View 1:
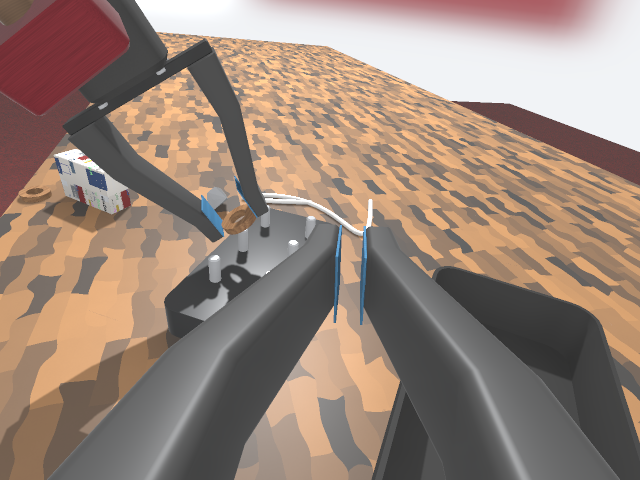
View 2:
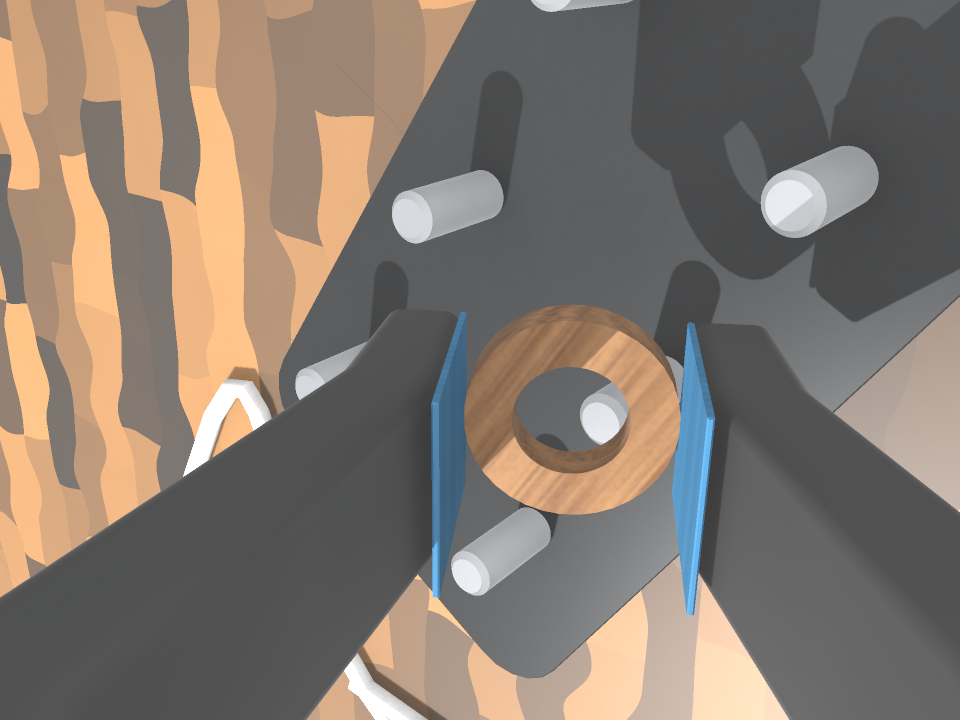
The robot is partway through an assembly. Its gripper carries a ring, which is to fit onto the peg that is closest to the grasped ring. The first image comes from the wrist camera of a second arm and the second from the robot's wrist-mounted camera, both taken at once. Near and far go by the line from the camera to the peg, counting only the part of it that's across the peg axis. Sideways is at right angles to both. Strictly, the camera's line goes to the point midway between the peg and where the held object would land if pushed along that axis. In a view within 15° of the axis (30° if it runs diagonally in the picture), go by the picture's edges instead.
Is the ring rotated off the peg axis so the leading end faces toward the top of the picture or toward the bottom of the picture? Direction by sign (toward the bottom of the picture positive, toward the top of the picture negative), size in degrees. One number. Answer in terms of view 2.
-21
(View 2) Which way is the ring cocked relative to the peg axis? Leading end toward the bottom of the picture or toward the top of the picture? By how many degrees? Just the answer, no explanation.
21° up
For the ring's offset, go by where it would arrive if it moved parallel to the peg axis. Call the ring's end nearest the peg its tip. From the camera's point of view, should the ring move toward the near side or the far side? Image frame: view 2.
Toward the far side.
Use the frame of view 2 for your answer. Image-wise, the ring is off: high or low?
High
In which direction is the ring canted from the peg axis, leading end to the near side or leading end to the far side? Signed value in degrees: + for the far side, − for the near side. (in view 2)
23
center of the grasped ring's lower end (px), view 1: (241, 222)
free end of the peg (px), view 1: (242, 228)
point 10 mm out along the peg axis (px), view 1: (242, 217)
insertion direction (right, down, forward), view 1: [-0.10, 0.84, 0.54]
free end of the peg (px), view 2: (600, 422)
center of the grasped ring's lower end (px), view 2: (572, 401)
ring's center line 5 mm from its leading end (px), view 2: (571, 419)
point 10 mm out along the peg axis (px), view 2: (559, 449)
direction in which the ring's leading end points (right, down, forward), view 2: [0.10, -0.40, 0.91]
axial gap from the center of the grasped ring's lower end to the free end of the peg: 10 mm
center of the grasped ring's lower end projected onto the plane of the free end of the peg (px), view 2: (614, 375)
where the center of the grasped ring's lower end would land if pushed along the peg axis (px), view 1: (241, 234)
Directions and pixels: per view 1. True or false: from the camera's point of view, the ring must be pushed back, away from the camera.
True
